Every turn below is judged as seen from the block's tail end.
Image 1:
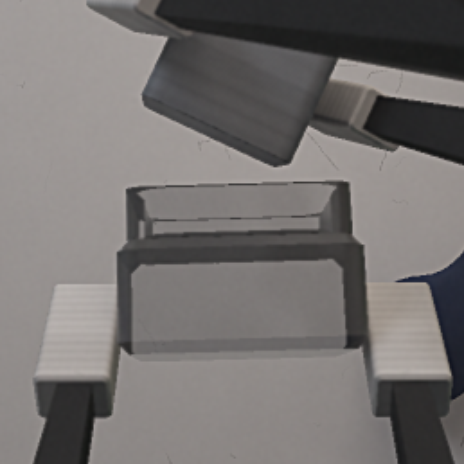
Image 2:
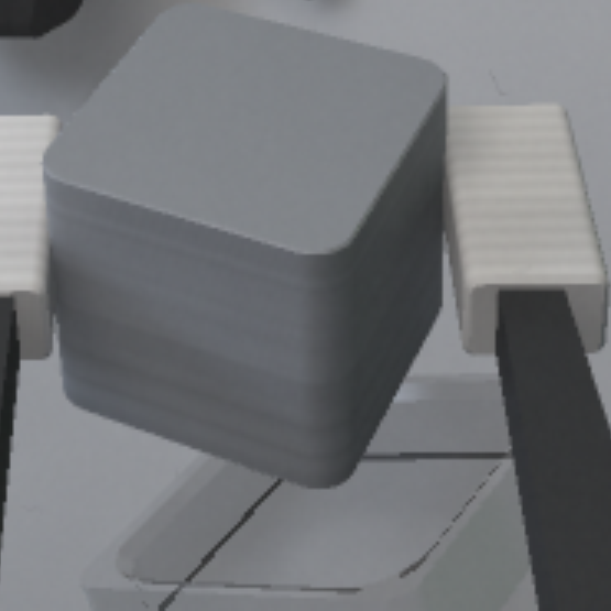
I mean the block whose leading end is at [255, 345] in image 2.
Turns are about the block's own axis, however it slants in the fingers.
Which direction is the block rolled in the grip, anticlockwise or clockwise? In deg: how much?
clockwise, 25 degrees
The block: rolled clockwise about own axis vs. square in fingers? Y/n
yes
